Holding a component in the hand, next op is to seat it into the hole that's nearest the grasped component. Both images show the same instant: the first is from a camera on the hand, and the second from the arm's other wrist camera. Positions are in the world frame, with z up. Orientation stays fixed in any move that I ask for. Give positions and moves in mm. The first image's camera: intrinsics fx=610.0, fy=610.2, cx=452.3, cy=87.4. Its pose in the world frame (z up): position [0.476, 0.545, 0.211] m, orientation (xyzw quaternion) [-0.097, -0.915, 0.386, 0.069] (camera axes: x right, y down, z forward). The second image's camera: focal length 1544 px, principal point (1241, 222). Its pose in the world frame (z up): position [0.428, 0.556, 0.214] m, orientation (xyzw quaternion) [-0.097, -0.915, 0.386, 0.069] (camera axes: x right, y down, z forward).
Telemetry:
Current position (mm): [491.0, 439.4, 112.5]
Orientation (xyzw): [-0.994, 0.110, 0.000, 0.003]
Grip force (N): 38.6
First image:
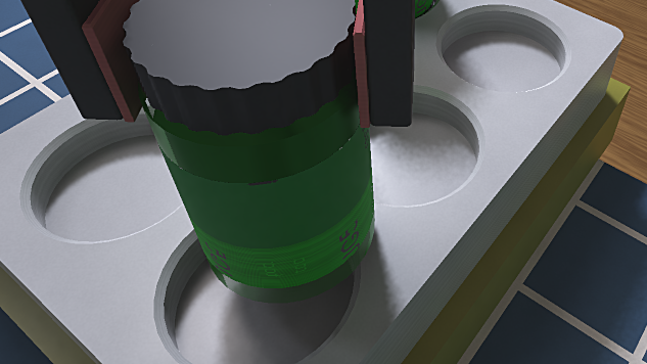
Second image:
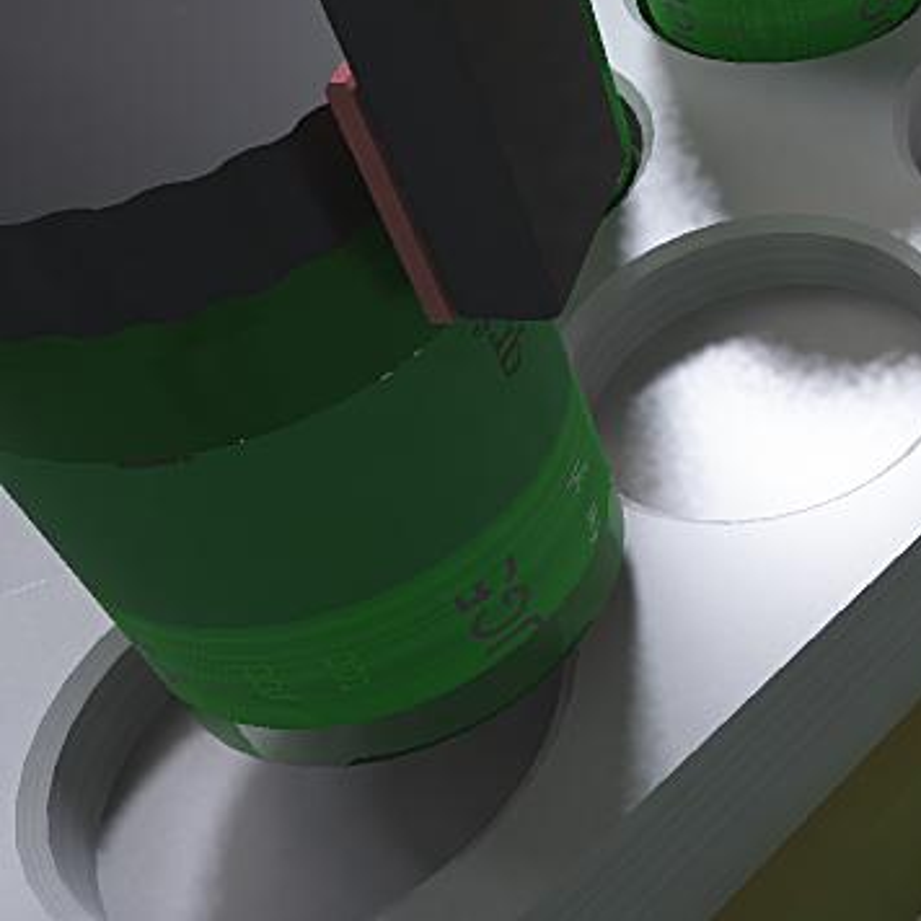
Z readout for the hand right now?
112.5 mm
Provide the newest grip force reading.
38.6 N
